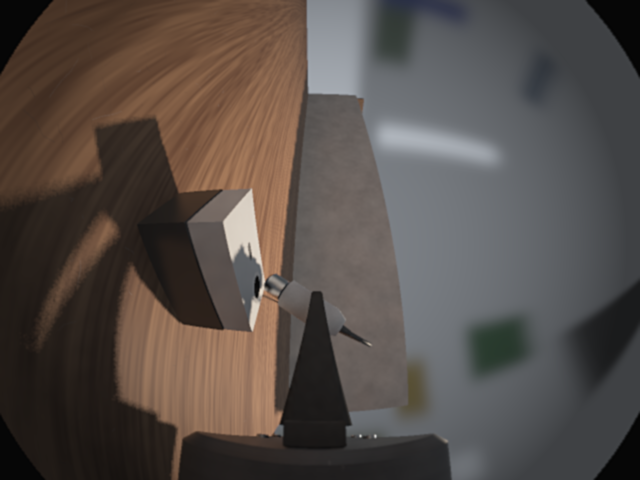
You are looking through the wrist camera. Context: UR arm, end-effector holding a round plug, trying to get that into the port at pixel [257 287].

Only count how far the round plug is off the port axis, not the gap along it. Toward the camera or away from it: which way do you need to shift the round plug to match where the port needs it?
Toward
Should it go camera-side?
Yes.
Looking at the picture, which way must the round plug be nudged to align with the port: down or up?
Down
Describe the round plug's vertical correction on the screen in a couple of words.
Move it down
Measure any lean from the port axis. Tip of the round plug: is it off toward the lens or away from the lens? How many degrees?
Away from the lens, 8°
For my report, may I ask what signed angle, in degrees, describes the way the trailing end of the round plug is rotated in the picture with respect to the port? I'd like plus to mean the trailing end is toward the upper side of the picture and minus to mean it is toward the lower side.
-32°
